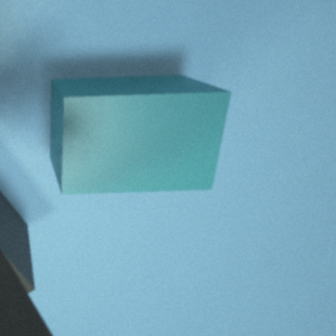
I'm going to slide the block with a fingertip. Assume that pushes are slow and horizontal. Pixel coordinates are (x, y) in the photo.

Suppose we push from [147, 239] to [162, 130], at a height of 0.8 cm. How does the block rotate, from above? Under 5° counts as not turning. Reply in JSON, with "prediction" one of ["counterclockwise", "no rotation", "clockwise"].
{"prediction": "counterclockwise"}
